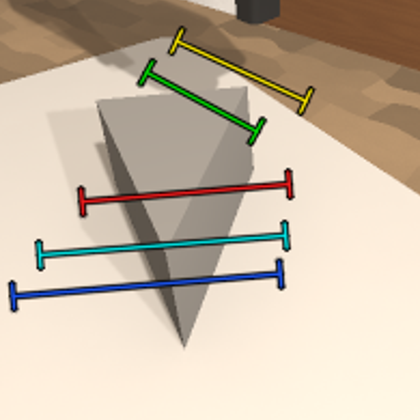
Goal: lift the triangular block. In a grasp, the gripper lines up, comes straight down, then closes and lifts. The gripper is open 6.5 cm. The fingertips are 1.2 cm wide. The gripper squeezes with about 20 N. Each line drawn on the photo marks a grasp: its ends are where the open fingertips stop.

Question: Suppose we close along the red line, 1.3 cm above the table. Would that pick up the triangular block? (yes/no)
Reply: yes
